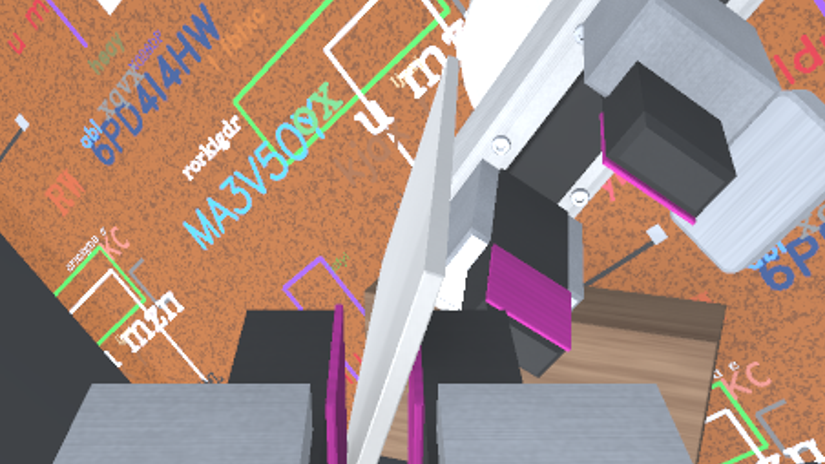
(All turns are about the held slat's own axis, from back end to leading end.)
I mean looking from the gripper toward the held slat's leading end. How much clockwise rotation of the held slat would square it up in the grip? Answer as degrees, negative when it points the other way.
-16
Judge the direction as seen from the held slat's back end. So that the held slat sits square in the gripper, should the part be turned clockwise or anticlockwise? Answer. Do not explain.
Anticlockwise
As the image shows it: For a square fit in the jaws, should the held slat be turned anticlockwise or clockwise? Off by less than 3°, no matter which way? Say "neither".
Anticlockwise
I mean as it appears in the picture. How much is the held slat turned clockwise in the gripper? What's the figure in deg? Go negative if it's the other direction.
16
